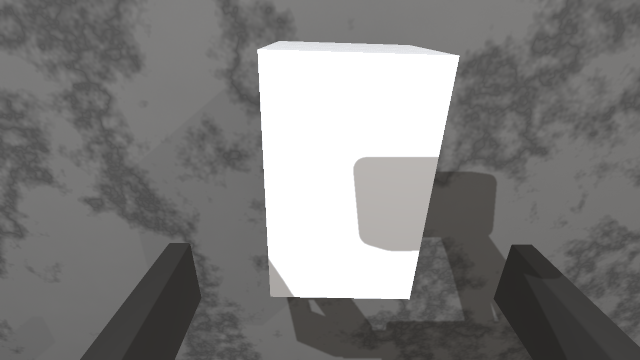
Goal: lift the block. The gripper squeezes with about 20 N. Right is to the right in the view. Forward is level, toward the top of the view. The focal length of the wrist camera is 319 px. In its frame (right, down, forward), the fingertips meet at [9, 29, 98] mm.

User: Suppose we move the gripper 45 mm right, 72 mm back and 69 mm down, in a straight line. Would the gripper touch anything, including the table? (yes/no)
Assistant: yes

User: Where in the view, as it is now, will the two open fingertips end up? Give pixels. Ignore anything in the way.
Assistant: [332, 283] and [488, 284]

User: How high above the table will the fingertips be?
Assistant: 27 mm

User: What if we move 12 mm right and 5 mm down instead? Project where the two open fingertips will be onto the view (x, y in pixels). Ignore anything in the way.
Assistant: [238, 262] and [531, 263]
